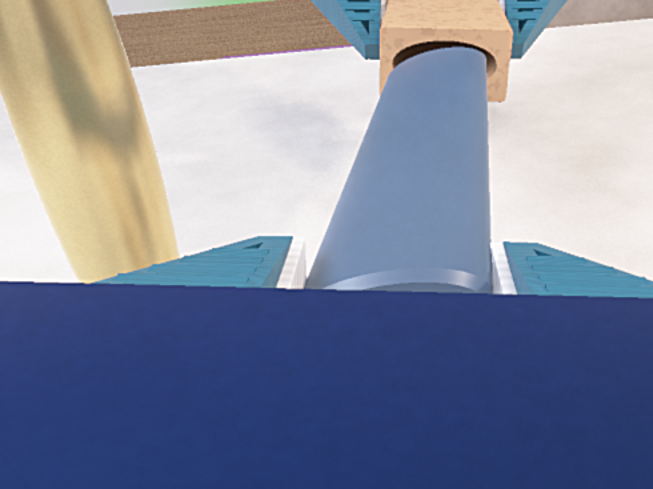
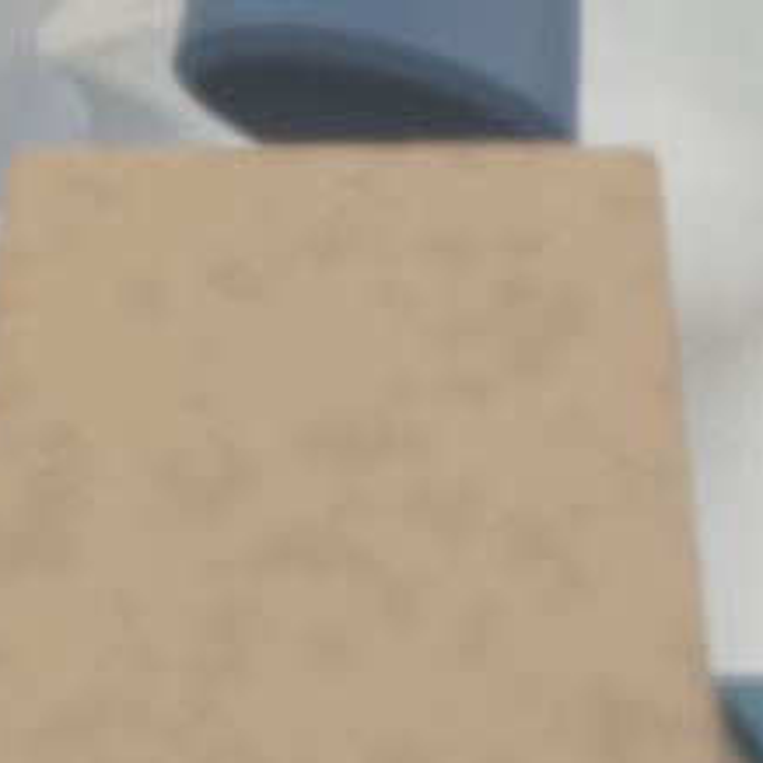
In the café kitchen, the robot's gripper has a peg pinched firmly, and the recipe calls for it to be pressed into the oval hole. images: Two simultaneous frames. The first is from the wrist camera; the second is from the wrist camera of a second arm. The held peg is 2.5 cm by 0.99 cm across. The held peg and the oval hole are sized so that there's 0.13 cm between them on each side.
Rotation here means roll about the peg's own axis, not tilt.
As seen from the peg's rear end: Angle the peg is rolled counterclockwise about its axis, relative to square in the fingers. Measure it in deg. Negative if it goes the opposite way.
15
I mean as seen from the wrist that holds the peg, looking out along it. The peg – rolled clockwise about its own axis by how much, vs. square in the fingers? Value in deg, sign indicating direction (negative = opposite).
-15
